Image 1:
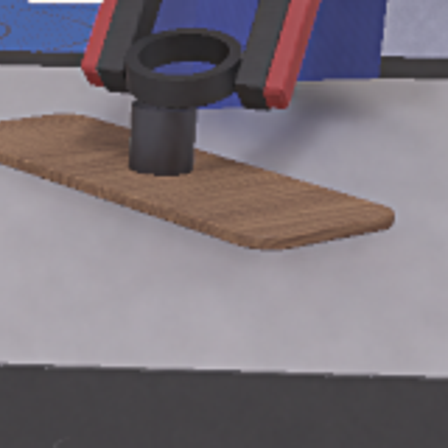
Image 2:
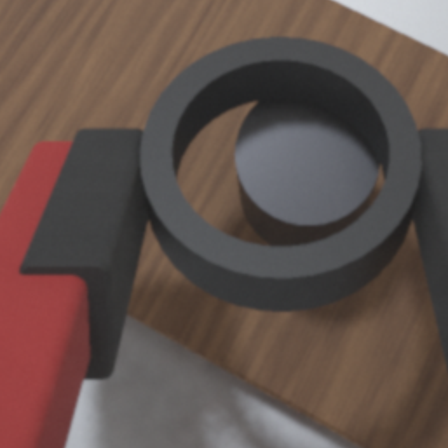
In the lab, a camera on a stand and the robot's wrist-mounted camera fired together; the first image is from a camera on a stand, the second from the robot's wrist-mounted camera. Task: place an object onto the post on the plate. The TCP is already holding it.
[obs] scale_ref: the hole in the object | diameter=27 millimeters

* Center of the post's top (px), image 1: (164, 104)
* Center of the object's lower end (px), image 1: (185, 82)
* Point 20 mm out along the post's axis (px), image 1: (168, 34)
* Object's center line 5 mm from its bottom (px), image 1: (184, 66)
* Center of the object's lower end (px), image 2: (280, 185)
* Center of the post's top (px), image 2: (308, 151)
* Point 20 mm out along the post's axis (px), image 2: (311, 104)
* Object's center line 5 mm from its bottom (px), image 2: (280, 164)
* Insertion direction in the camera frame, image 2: [0.00, 0.46, 0.89]
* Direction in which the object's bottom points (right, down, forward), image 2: [-0.01, 0.69, 0.73]
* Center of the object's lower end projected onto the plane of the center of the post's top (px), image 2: (280, 197)
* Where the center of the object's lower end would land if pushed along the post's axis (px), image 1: (183, 102)

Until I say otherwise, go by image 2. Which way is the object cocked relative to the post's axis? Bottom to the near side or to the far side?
Near side

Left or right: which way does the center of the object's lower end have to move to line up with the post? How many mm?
3 mm right

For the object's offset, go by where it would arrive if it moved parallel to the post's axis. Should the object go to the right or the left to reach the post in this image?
The right

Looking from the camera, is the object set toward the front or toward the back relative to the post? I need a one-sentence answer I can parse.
It is set toward the front.

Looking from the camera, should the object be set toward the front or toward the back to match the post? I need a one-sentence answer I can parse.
It should be set toward the back.

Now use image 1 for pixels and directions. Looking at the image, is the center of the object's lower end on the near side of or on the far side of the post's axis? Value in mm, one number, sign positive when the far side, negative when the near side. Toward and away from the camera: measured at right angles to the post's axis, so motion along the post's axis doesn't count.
5

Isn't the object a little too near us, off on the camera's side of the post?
No
